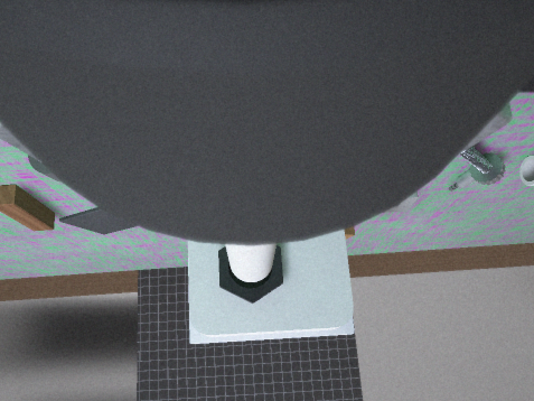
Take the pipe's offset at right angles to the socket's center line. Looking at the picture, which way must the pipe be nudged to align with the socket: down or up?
Up

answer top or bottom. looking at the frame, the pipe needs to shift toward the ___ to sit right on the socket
top
